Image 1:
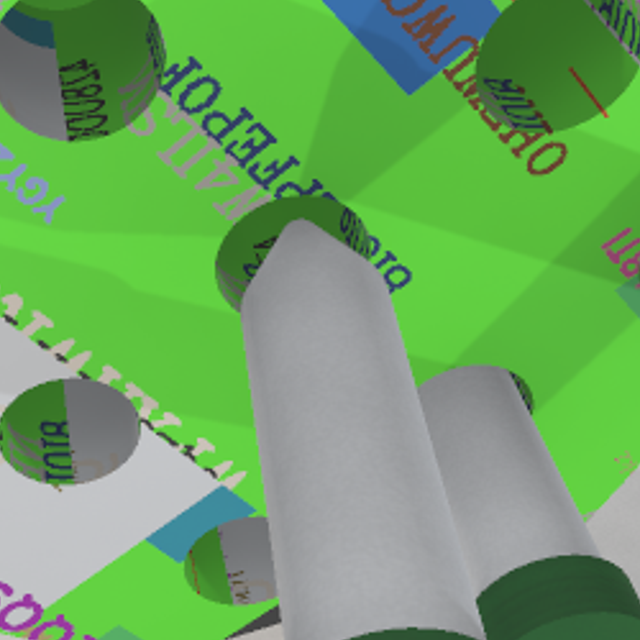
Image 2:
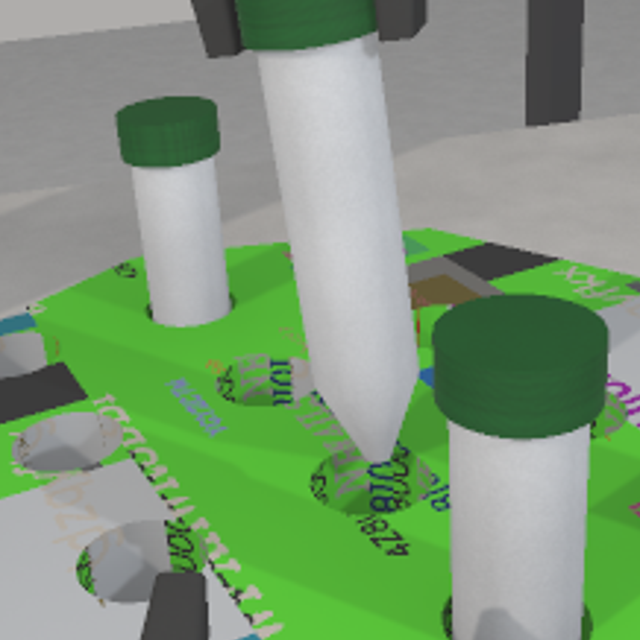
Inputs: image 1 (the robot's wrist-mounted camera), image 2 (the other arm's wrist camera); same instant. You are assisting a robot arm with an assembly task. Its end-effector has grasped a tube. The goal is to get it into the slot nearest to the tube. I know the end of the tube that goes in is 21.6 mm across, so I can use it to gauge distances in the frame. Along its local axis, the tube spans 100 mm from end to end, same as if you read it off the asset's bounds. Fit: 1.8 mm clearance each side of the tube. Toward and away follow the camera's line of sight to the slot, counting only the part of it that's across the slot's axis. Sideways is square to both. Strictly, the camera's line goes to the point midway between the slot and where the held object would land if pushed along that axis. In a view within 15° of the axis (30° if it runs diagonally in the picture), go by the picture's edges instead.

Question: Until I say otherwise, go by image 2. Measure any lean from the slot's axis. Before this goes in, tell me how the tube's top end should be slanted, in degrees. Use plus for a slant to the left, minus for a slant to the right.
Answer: -4.7°
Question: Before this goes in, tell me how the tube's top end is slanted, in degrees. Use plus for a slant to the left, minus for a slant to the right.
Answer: +4.7°
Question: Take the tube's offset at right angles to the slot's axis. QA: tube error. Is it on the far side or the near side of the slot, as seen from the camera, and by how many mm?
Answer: Far side, 6.2 mm
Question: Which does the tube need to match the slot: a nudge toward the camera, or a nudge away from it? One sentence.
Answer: It needs a nudge toward the camera.
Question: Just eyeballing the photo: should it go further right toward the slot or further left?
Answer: It should go further left.
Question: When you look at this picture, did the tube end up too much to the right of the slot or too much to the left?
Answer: right
